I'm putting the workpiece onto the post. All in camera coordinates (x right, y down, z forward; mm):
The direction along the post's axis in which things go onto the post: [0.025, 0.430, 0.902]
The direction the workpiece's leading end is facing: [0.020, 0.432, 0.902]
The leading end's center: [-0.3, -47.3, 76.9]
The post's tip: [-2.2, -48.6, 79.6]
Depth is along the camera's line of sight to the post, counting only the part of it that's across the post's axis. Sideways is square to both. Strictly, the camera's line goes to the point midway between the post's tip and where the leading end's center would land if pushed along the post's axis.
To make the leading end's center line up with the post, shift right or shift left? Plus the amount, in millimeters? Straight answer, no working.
2 mm left
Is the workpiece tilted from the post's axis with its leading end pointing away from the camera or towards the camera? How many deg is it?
0°
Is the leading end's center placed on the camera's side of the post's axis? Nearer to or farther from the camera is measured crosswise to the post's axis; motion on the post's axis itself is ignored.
Yes
